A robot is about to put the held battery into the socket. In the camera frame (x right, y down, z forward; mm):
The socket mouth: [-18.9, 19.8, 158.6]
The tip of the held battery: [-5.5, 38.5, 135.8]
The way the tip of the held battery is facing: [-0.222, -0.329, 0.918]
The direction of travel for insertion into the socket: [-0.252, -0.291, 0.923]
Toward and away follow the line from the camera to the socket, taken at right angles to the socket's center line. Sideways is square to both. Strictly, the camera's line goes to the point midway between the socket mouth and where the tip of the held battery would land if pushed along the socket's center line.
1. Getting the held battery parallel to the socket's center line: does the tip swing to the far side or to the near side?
Far side
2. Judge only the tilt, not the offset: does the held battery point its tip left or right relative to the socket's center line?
Right
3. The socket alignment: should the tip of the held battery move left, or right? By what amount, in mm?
Left, 2.7 mm
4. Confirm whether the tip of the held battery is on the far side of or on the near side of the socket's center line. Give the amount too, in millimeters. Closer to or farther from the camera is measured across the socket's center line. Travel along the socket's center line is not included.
Far side, 12.2 mm
